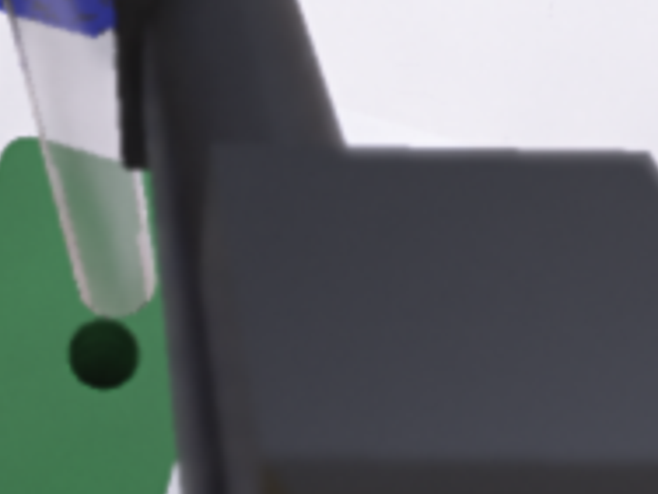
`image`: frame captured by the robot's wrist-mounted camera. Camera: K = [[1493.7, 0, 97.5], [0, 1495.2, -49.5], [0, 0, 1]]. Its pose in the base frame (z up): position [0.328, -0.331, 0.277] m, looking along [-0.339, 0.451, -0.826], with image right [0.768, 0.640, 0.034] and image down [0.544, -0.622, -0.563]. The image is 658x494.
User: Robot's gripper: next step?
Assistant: Swing the held tube's top 7° right, pivoting on its tip. Move the held tube 0.07 cm left and 0.37 cm away from the camera. Then push it straight in.

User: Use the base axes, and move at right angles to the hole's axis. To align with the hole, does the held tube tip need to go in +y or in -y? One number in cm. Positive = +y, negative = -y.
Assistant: 0.27

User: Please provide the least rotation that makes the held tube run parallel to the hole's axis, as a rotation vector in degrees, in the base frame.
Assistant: [-5, 5, 0]

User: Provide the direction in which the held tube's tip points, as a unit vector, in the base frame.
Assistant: [0.08, 0.08, -0.99]

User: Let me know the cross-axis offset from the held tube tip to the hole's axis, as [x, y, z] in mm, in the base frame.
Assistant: [-2.7, 2.7, 0.0]

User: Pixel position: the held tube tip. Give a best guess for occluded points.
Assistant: [116, 282]

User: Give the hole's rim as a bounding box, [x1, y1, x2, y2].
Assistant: [67, 319, 138, 389]

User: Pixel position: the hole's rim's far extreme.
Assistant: [107, 320]

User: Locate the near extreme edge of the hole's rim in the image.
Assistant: [99, 389]

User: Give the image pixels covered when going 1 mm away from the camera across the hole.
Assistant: 6.9

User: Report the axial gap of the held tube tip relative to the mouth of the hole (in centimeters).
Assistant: 3.60 cm

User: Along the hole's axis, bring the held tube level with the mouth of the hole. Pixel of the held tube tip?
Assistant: [105, 380]
